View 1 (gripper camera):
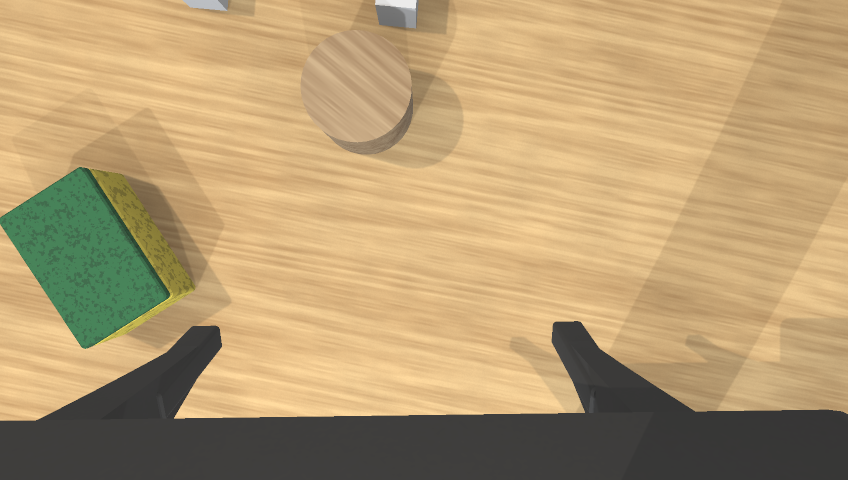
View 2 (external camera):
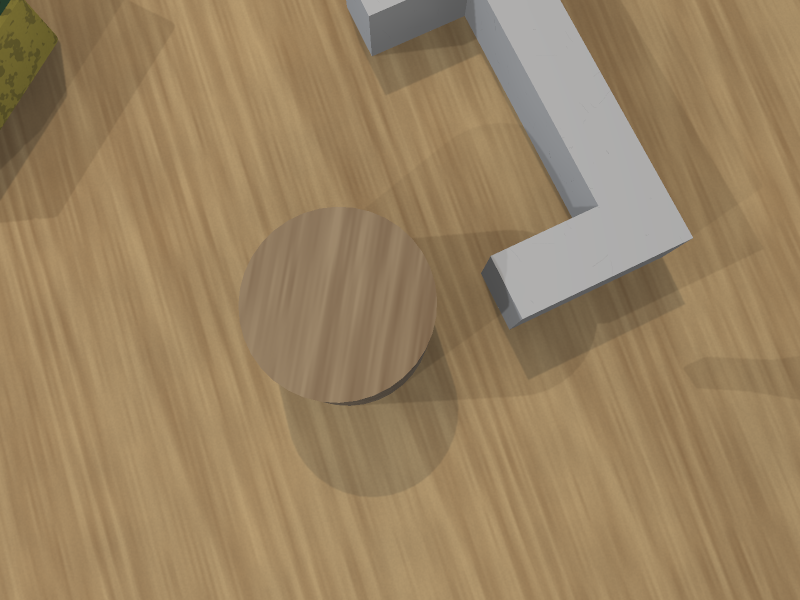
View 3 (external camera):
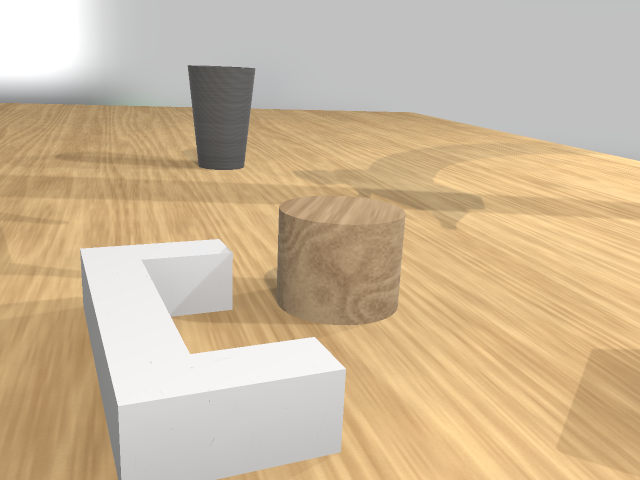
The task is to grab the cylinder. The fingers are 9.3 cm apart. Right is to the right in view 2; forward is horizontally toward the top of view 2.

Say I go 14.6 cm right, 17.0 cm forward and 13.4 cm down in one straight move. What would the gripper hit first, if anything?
Nothing
